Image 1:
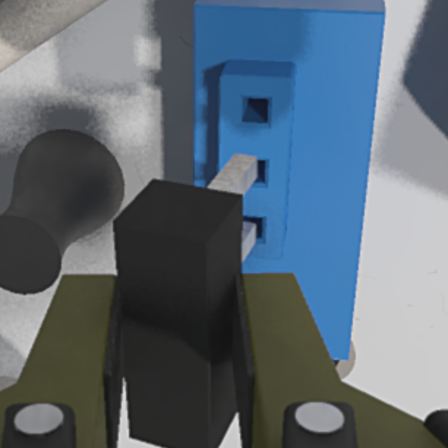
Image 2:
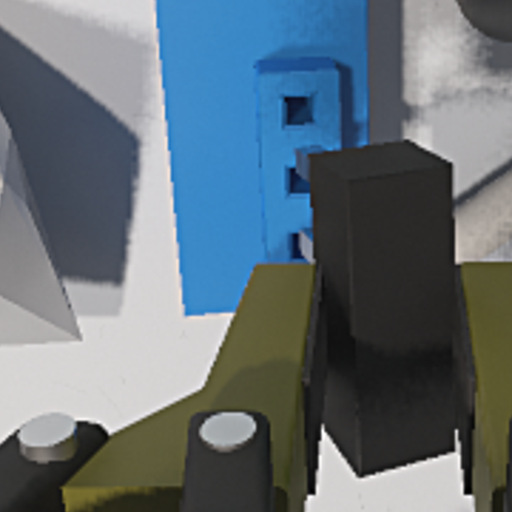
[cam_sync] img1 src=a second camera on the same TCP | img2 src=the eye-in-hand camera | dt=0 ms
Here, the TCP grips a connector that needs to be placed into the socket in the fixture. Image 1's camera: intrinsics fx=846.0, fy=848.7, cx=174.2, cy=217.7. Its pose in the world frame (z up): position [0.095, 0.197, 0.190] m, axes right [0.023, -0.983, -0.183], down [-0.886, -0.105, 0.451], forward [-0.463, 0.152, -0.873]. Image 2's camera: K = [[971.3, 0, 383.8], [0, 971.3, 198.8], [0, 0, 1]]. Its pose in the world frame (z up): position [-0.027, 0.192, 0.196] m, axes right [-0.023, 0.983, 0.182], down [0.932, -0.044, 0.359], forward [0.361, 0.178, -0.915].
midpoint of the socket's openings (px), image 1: (252, 172)
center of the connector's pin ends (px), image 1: (244, 231)
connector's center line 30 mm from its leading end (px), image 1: (171, 339)
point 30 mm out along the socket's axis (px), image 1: (232, 250)
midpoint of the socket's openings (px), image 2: (303, 181)
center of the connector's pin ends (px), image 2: (312, 238)
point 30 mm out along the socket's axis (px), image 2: (326, 255)
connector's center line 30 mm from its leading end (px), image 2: (396, 318)
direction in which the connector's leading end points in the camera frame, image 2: [-0.40, -0.28, 0.88]
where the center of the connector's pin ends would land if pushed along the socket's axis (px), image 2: (296, 182)
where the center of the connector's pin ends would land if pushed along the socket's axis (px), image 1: (258, 172)
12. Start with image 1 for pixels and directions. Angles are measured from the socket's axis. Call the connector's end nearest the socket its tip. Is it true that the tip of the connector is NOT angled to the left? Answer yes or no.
yes
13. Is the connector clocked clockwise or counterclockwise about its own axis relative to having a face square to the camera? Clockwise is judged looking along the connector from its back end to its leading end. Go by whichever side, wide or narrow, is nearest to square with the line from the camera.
counterclockwise
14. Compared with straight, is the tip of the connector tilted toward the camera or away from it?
The tip is tilted 6° toward the camera.
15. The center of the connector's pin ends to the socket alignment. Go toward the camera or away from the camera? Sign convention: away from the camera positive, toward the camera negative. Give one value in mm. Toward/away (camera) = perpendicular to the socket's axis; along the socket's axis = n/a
0
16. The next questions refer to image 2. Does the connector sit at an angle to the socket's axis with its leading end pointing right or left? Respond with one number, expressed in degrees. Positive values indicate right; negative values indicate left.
-13
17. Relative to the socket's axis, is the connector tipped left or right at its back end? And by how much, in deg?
right, 13°
